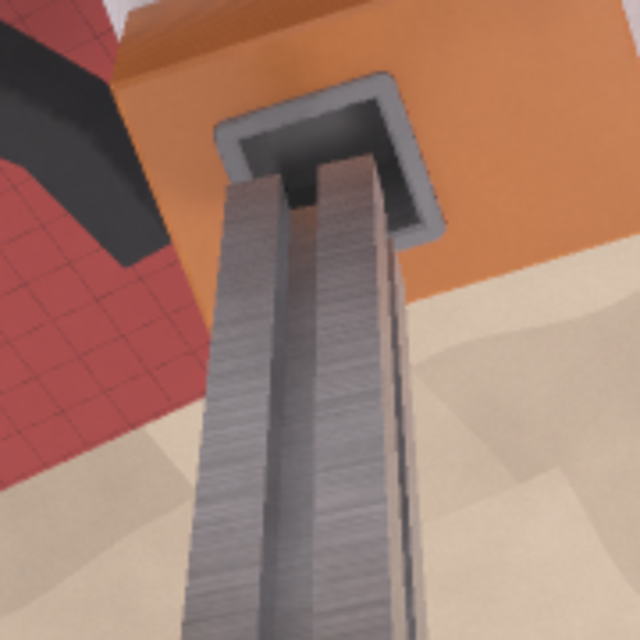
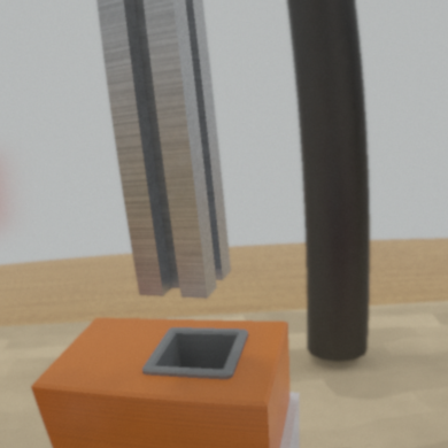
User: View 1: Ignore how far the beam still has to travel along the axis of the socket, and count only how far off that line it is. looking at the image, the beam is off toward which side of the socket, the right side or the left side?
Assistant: the left side
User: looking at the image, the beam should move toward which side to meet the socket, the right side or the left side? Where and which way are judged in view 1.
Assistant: the right side
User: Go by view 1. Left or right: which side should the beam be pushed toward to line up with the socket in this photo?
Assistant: right
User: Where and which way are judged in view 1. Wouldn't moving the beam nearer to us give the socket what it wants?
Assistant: No
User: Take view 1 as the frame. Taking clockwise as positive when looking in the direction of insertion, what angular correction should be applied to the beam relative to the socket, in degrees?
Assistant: -6°
